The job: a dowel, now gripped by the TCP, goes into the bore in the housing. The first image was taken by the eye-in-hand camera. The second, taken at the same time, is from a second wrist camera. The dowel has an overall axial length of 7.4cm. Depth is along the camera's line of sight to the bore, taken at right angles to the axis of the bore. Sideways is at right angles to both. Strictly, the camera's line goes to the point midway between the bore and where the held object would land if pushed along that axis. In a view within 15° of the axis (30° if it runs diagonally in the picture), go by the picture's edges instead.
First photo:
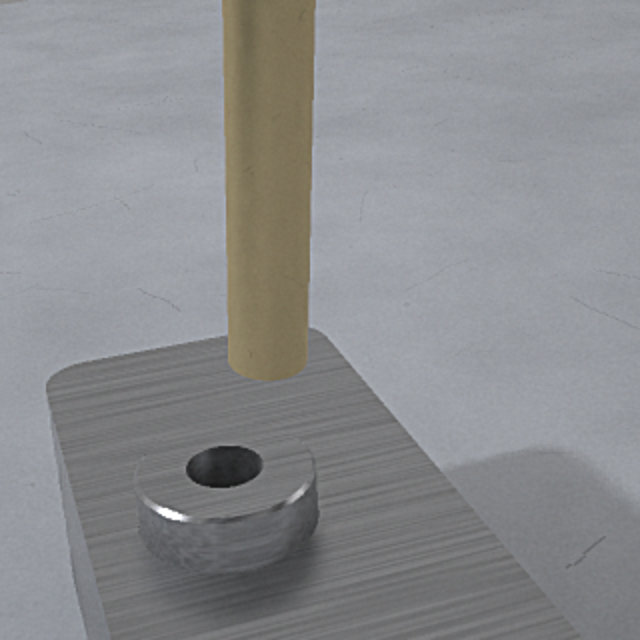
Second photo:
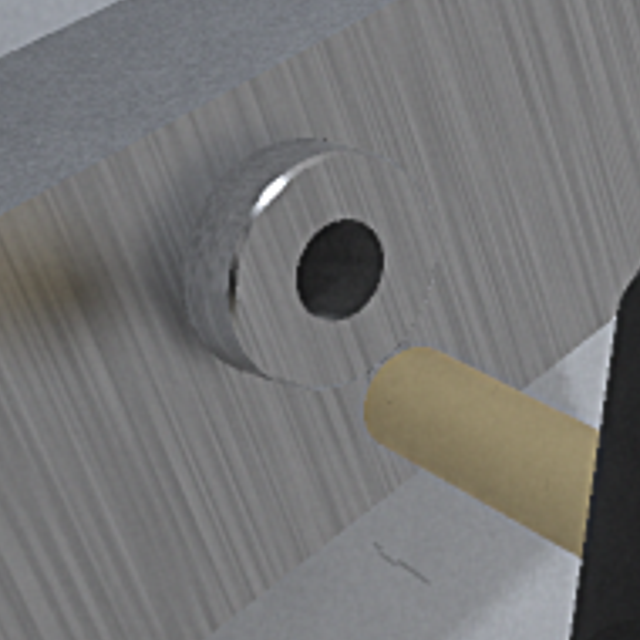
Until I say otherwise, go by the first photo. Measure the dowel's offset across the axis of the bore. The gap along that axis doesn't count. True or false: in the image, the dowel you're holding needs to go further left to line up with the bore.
True
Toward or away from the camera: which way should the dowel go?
Away from the camera
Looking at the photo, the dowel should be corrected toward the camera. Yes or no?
No
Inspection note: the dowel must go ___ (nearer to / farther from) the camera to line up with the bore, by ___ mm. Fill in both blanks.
Farther from, 6 mm
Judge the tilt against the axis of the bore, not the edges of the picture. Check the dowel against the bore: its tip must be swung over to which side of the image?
Right
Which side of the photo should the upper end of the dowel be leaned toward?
The left.
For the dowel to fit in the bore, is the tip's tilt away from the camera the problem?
Yes
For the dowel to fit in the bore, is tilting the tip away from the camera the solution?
No
